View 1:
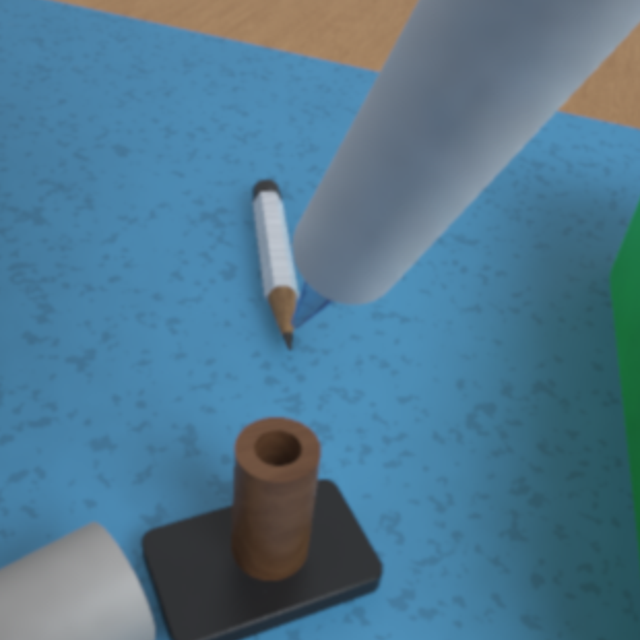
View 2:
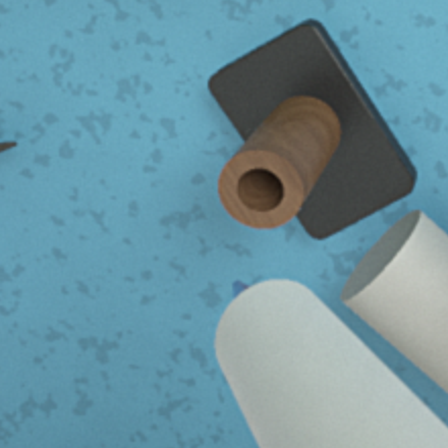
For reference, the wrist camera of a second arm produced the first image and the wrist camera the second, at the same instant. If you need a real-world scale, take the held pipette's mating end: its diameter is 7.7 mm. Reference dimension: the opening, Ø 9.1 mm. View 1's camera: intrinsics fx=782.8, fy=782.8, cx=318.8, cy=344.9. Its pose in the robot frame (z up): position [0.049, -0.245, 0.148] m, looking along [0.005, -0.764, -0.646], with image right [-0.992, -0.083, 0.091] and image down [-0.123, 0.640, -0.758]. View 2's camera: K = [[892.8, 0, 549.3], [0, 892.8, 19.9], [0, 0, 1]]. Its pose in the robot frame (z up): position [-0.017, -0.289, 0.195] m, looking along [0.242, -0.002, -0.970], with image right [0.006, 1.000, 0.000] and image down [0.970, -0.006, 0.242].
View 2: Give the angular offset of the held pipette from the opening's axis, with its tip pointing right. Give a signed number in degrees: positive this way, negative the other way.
-29

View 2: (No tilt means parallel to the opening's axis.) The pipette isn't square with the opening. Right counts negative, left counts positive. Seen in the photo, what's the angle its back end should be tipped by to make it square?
29°

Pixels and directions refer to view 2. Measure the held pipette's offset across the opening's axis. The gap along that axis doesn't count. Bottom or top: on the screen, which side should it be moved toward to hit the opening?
bottom

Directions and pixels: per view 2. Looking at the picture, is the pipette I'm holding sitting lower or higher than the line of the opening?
higher

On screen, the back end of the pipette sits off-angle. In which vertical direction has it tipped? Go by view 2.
Up

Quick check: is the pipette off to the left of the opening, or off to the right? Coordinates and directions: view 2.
It's off to the right.
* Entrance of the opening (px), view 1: (278, 448)
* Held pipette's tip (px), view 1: (296, 323)
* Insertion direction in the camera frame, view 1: [-0.09, 0.76, 0.65]
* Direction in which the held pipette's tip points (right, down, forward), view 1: [-0.27, 0.31, 0.91]
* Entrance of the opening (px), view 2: (260, 190)
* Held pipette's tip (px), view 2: (237, 285)
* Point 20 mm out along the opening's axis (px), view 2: (223, 240)
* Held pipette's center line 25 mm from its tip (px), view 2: (271, 332)
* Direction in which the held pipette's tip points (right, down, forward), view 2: [-0.48, 0.02, 0.88]
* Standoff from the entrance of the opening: 37.2 mm
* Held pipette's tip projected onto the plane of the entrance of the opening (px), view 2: (303, 181)
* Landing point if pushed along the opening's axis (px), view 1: (281, 483)

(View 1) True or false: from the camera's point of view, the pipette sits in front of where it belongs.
True

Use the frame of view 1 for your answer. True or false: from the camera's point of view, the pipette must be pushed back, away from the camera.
True

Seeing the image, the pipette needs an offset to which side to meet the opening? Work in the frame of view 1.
The left

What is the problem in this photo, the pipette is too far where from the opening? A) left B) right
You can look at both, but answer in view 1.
B
